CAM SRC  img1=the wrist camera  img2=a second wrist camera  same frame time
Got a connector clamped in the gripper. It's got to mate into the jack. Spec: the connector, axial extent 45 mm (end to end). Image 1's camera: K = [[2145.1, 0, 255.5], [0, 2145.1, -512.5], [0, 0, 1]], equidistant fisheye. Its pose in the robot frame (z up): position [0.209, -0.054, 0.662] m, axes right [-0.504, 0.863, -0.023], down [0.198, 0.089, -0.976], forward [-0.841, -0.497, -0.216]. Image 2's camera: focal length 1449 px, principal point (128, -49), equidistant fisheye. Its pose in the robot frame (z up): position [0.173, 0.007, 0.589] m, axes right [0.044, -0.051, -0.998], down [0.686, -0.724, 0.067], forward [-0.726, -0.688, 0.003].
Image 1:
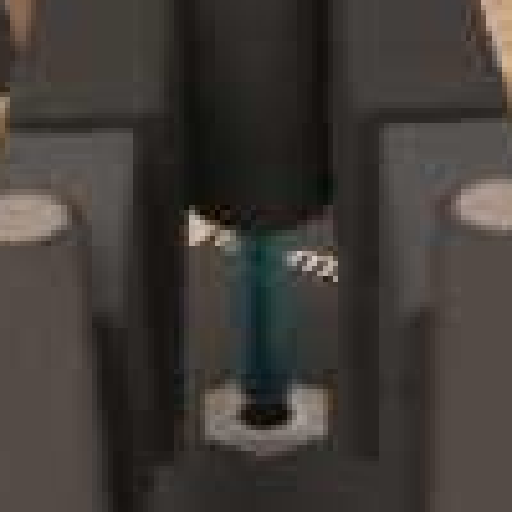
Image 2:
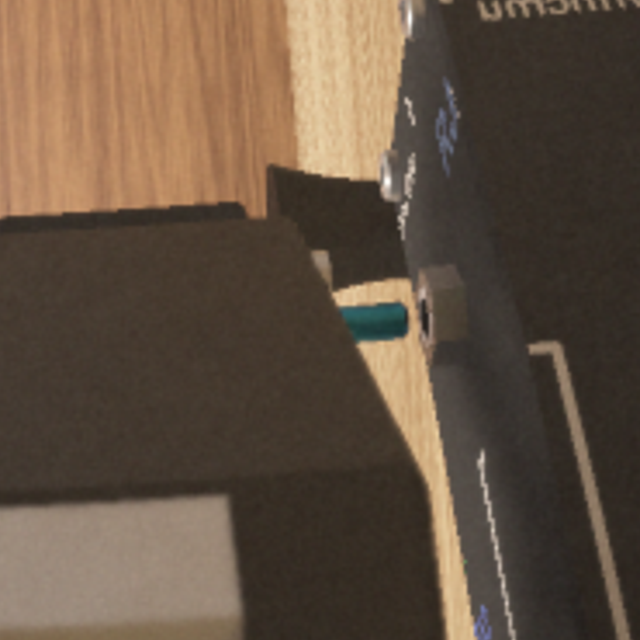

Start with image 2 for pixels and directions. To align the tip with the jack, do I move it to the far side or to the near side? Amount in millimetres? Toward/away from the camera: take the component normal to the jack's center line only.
0.1 mm to the far side
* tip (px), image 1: (265, 395)
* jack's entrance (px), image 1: (265, 414)
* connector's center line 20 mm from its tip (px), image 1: (259, 174)
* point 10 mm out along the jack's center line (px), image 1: (262, 308)
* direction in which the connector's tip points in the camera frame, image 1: [0.02, 0.98, 0.22]
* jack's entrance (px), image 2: (425, 318)
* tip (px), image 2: (407, 319)
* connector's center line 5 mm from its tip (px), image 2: (360, 324)
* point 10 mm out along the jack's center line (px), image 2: (330, 326)
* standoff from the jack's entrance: 1.9 mm
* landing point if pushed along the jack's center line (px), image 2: (425, 317)
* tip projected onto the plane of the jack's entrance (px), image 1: (266, 414)
